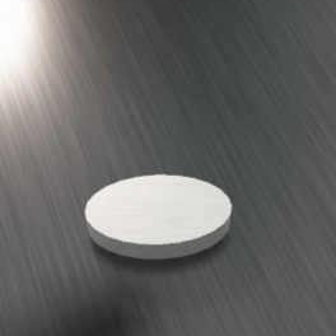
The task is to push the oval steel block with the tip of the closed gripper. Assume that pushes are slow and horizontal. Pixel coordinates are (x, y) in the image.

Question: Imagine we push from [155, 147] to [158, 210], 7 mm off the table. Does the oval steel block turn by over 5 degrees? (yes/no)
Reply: no
